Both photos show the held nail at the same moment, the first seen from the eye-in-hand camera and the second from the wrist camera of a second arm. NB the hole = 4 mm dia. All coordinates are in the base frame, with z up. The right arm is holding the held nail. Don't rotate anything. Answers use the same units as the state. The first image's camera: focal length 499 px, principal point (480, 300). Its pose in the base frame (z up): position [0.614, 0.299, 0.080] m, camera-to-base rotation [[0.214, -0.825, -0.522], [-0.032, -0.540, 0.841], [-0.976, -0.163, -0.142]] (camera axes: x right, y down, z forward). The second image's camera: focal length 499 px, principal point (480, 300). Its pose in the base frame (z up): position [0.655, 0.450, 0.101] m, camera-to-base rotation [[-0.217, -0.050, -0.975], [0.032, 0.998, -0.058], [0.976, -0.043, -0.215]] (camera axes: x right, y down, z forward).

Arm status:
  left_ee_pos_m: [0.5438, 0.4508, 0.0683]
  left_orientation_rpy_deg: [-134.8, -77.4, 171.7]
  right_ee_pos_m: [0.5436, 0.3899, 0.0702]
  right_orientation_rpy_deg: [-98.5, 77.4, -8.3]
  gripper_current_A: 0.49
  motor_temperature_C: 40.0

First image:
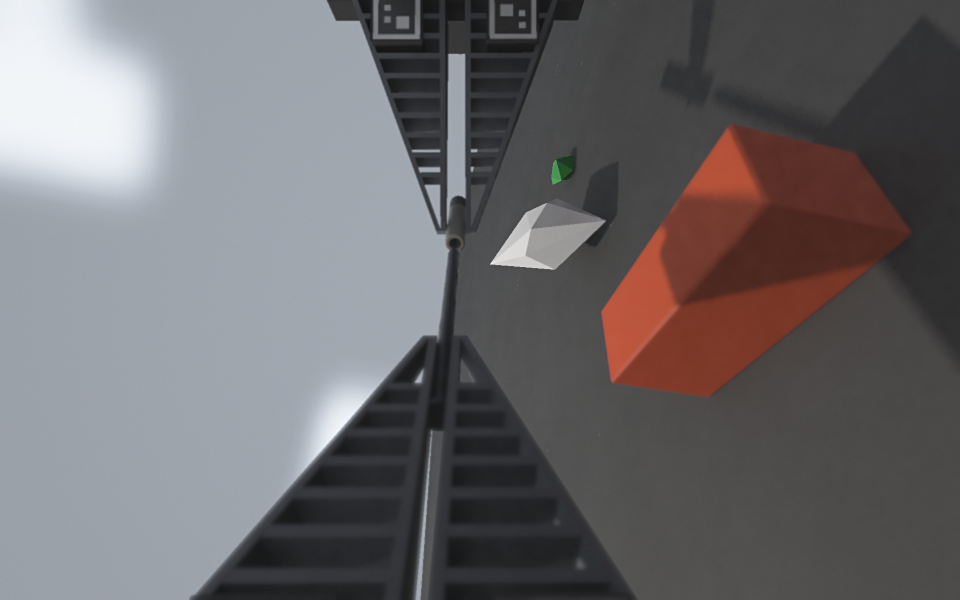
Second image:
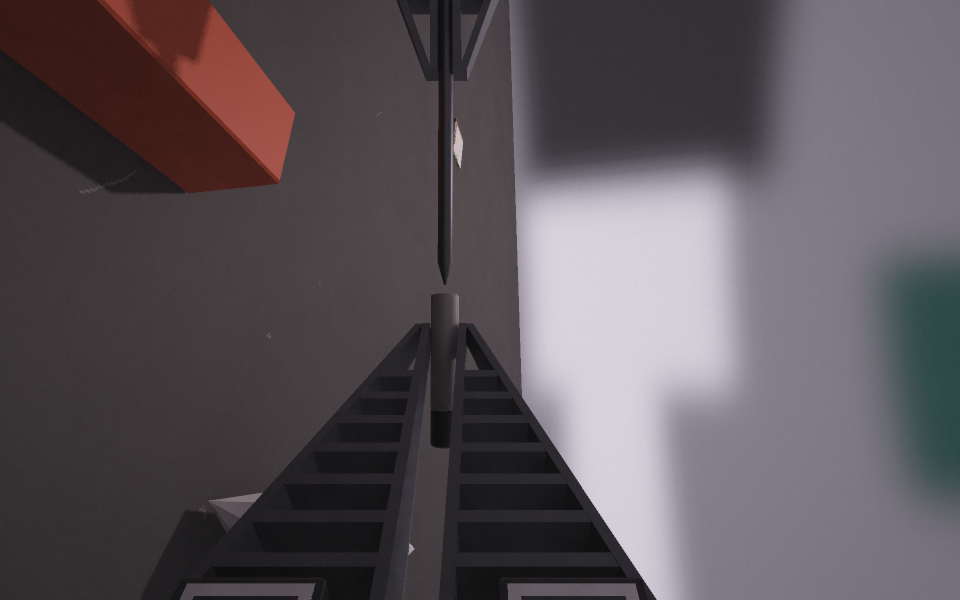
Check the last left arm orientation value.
[-134.8, -77.4, 171.7]
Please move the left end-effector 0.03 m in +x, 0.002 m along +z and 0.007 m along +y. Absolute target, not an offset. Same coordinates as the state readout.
[0.5738, 0.4578, 0.0703]
